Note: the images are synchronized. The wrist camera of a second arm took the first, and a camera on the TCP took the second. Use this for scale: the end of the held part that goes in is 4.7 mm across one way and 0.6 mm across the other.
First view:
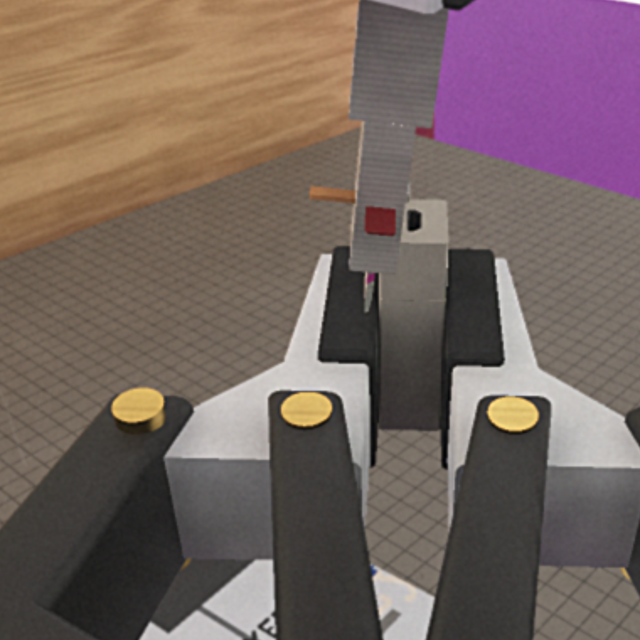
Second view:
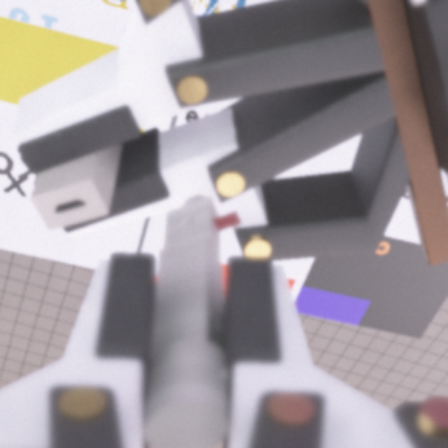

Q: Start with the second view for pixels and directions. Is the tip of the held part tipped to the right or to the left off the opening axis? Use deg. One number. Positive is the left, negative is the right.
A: 1
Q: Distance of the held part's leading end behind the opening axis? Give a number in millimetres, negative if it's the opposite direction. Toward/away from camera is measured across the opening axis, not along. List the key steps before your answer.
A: The second view: tip at x=193, y=196, opening at x=69, y=205
The first view: tip at x=366, y=304, opening at x=414, y=220
Let g be the gap along the axis, d the offset away from the second view's camera, and s the offset to the right in the second view
s ≈ 19.5 mm
In the second view it looks -6.9 mm out along the axis: 0.61 g + 0.79 d - 0.09 s = -6.9
In the first view it looks -7.5 mm out along the axis: 0.91 g + 0.22 d - 0.35 s = -7.5
Solving: g = 1.0 mm, d = -7.3 mm
=> -7.3
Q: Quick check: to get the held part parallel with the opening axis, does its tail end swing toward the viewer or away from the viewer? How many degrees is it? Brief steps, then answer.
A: If it were straight, the held part would be seen about 35° from end-on
It's seen about 28° from end-on
Its tail end leans 35 - 28 = 7° toward the viewer, so its tip points away from the viewer
=> 7° away
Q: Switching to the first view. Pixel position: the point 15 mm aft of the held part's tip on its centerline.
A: x=384, y=149
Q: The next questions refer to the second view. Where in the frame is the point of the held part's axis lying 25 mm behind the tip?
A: x=190, y=283
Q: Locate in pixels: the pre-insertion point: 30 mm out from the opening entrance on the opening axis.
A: x=36, y=332
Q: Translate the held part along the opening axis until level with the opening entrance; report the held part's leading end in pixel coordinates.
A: x=194, y=192
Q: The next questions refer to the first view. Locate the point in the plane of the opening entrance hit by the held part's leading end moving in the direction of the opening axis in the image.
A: x=366, y=314
